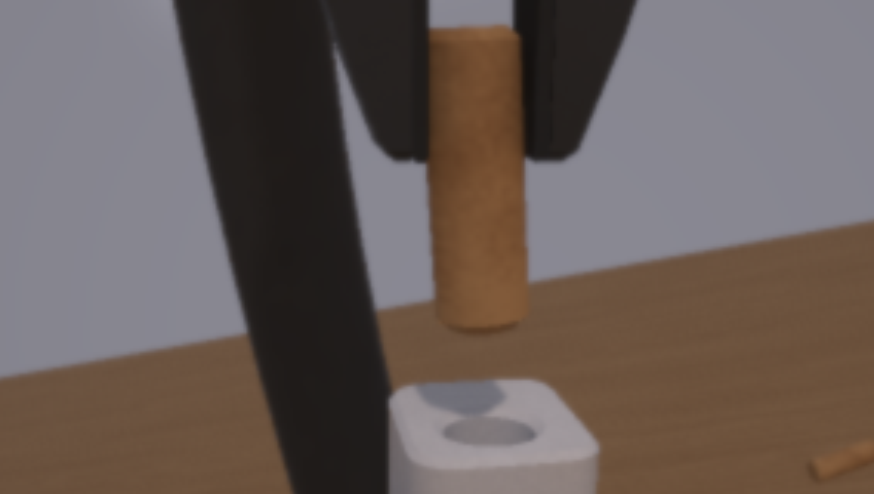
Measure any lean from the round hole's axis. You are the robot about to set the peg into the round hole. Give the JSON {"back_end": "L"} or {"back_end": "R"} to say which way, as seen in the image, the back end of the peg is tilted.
{"back_end": "L"}
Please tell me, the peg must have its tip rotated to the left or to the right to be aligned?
To the left.
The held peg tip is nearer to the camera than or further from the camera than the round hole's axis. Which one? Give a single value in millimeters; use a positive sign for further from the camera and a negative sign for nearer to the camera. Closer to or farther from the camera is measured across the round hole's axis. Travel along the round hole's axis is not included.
-1.7
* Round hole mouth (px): (489, 424)
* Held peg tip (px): (482, 324)
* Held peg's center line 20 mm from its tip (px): (475, 175)
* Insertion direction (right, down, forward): [-0.02, 0.96, 0.28]
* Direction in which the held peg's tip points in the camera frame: [0.04, 0.95, 0.30]
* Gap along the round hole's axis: 15.2 mm
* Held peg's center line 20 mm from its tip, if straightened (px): (485, 175)
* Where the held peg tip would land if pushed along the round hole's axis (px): (480, 428)
